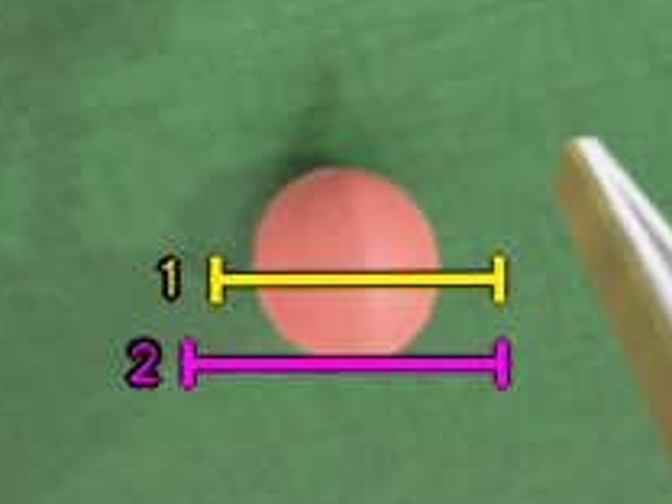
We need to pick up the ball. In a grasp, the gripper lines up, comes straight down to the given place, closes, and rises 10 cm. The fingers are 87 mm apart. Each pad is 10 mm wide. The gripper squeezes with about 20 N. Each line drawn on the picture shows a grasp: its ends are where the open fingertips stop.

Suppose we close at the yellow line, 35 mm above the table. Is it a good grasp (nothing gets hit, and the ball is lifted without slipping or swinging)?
Yes
